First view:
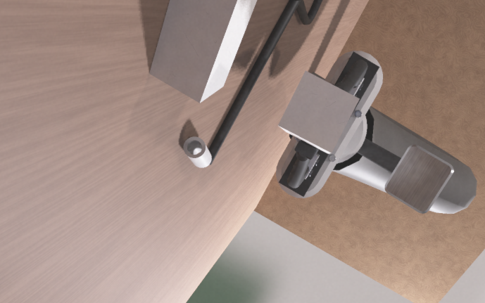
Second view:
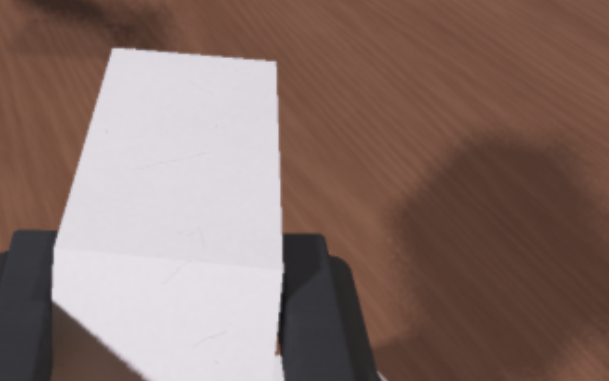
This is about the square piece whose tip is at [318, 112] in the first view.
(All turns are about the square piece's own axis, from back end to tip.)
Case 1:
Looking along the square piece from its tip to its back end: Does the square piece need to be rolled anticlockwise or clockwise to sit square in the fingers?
clockwise

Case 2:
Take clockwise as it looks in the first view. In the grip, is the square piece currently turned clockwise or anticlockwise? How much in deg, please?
anticlockwise, 3°

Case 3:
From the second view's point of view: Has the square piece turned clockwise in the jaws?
yes
